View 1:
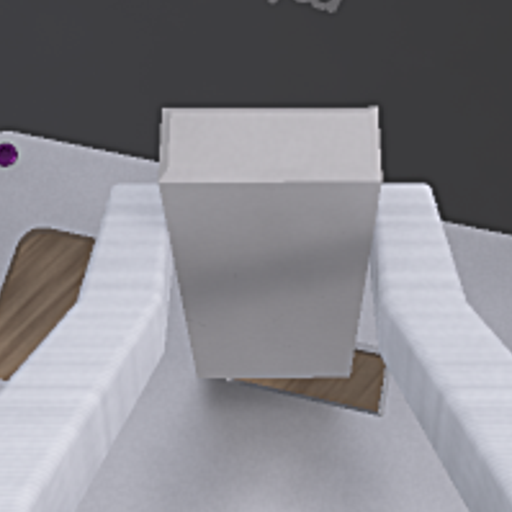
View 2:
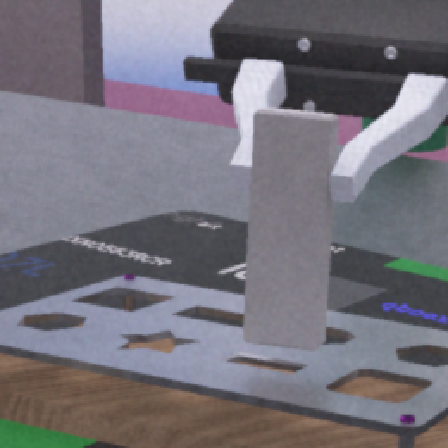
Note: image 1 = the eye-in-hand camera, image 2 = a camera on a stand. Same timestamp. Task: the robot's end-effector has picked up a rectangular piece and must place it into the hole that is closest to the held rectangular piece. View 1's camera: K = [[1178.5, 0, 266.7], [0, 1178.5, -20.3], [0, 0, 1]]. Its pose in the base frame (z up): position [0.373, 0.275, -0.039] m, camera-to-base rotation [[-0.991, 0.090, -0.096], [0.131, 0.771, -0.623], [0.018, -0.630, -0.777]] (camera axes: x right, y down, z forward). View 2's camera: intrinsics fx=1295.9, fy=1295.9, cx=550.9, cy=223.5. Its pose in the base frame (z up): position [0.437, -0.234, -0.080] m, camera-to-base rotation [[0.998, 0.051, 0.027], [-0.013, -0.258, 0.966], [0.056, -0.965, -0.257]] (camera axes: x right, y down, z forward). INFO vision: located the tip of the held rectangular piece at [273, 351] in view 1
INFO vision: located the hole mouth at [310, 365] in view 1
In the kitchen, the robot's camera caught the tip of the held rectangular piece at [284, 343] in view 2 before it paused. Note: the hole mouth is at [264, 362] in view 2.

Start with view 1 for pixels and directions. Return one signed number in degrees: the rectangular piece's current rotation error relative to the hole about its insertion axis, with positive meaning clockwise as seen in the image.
-13
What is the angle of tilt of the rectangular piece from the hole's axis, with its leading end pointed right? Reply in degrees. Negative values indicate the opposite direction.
1
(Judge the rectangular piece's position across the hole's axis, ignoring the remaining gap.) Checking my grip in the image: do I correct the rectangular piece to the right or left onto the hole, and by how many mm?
Right, 7 mm
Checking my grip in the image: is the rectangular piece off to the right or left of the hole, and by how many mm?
Left, 7 mm
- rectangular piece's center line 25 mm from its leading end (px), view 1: [272, 302]
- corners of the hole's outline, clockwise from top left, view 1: [245, 322], [388, 354], [378, 410], [232, 376]
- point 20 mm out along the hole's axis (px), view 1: [314, 330]
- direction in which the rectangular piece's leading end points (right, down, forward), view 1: [0.01, 0.57, 0.82]
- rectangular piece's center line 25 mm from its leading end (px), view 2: [287, 274]
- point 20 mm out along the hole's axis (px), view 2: [266, 307]
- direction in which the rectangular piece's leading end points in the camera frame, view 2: [-0.09, 0.98, 0.19]
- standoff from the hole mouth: 8 mm
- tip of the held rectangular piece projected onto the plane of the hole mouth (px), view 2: [283, 364]
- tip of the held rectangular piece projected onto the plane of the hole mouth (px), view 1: [273, 363]
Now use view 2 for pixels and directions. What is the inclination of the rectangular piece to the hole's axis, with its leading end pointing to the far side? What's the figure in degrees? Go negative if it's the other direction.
0
